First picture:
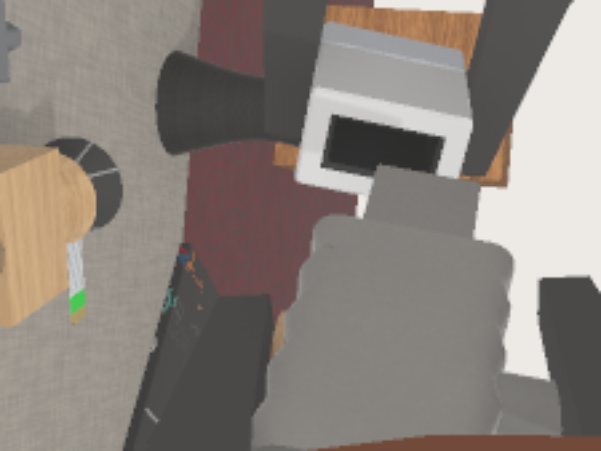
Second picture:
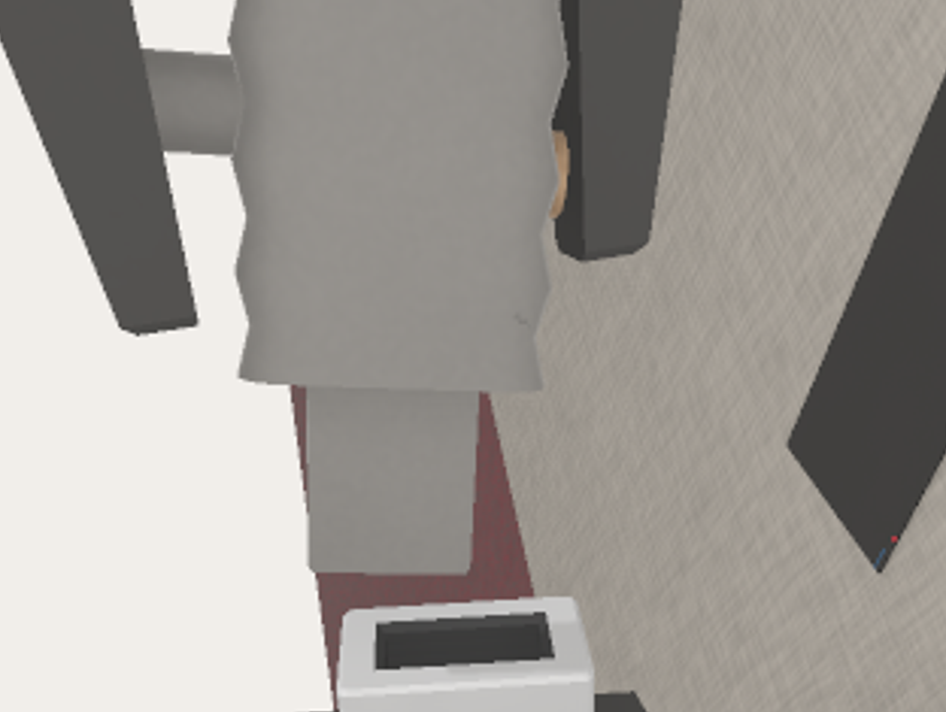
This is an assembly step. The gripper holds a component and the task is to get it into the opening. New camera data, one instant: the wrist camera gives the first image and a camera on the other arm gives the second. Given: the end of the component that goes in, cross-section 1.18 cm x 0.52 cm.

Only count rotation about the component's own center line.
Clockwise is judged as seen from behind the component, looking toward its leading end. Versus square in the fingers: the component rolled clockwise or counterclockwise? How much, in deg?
10° clockwise

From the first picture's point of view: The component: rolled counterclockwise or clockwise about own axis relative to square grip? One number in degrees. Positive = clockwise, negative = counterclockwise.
10
